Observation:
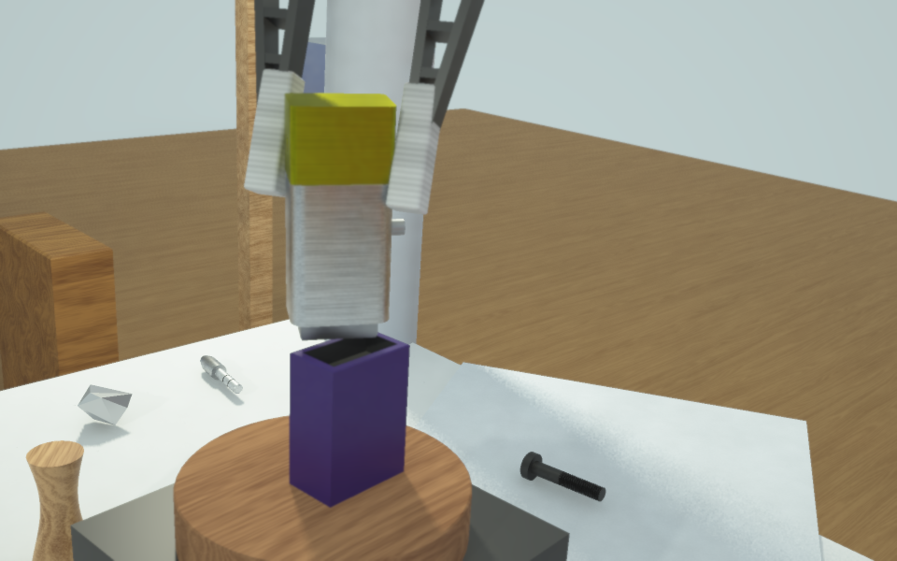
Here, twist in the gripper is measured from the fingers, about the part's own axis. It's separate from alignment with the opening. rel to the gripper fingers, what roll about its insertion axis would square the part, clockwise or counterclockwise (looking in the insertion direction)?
clockwise
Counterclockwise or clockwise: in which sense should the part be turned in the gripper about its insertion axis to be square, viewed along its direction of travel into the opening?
Clockwise
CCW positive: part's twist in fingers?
+28.5°
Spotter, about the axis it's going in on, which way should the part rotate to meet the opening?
Counterclockwise
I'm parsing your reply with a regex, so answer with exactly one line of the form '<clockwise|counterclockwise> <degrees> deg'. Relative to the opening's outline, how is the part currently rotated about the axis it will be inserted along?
clockwise 34.6 deg
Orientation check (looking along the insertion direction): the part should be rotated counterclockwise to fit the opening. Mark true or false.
True
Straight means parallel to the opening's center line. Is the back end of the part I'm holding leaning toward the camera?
Yes.
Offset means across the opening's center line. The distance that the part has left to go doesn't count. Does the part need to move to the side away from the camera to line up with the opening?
No
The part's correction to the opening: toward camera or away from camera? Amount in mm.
Toward camera, 3.9 mm.
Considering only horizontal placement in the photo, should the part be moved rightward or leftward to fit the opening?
It should be moved rightward.
